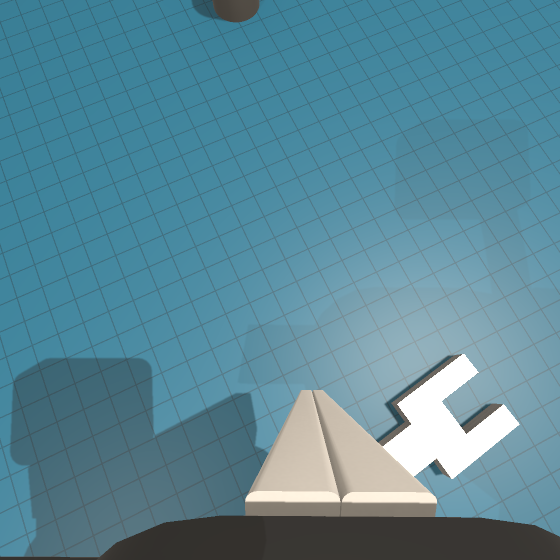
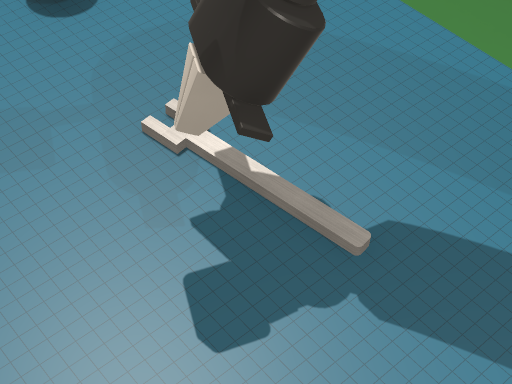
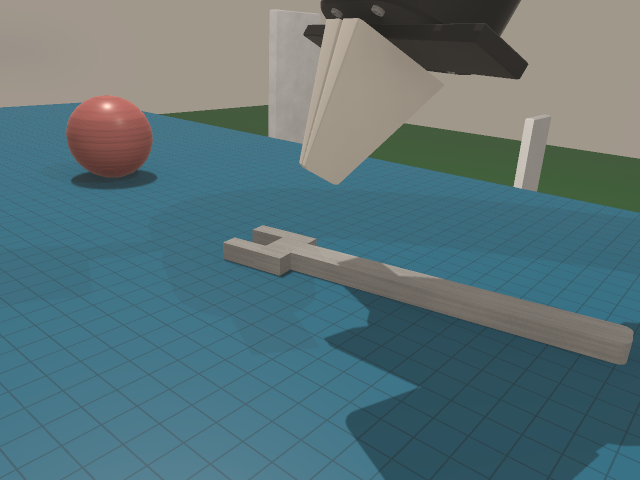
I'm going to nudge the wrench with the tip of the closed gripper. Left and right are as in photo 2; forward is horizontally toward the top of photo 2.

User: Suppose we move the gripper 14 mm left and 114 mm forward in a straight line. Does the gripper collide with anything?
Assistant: No
